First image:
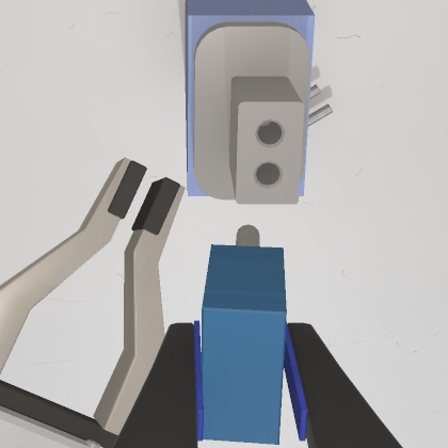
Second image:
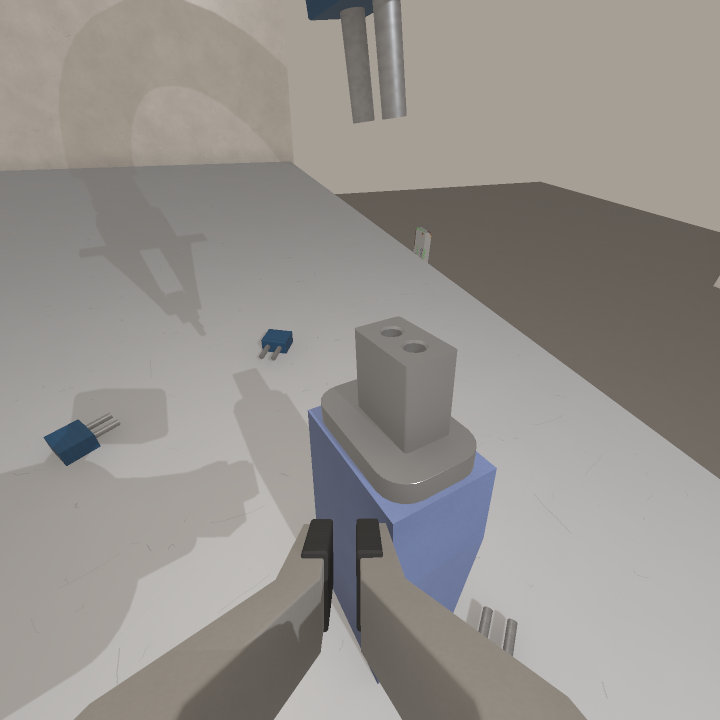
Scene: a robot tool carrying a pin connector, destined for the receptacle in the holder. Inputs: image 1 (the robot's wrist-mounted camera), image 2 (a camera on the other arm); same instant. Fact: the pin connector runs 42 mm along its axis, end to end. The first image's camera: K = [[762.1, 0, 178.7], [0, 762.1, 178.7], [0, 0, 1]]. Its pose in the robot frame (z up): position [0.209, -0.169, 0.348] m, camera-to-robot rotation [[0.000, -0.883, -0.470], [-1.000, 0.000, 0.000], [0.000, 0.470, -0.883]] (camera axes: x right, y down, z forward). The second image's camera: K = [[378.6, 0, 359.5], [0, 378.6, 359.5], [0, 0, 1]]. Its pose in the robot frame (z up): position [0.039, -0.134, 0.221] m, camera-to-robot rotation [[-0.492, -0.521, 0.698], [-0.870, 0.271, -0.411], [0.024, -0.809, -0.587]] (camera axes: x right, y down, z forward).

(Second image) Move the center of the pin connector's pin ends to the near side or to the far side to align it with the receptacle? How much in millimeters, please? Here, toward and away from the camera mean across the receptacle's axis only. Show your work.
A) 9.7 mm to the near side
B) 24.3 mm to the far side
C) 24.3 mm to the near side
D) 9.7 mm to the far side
The second image: tip at (378, 120), receptacle at (402, 338)
The first image: tip at (247, 261), receptacle at (269, 154)
Let g be the gap along the axis, d the offset away from the second image's camera, and s the offset to the right in the second image
s ≈ -6.2 mm
In the second image it looks 45.3 mm out along the axis: 0.9 g + 0.44 d + 0.01 s = 45.3
In the first image it looks -11.5 mm across the axis (right is positive): 0.81 d + 0.59 s = -11.5
Solving: g = 55.1 mm, d = -9.7 mm
So: D

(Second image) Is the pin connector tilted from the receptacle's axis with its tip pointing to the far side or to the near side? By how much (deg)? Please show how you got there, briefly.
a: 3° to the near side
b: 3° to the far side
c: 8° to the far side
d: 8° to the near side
If it were straight, the pin connector would be seen about 93° from end-on
It's seen about 90° from end-on
Its rear end leans 93 - 90 = 3° to the near side, so its tip points to the far side
So: b

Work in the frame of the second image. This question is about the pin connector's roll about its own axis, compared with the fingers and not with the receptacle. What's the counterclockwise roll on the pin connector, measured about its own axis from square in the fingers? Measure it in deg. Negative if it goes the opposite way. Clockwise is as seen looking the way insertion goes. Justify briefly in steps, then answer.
Across its tip, its midline runs from (369, 121) to (387, 118)
Square in the fingers, that would run from (369, 121) to (387, 118)
So it's rolled about 0°
So: 0

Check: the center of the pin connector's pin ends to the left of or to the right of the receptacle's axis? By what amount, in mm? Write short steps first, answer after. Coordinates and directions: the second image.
Tip at (378, 120), receptacle at (402, 338)
Gap along the axis ≈ 55.4 mm
Pushed straight in, it lands at (381, 353)
Its miss has a component of 21.4 px left
Scale that way ≈ 3.45 px/mm
Offset = 21.4 / 3.45 = 6.2 mm
So: Left, 6.2 mm
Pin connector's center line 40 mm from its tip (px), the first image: (241, 373)
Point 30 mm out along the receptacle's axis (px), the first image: (283, 195)
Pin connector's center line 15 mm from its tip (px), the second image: (370, 25)
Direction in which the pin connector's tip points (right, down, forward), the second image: [0.13, 0.84, 0.53]
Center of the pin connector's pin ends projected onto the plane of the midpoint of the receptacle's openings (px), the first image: (230, 170)
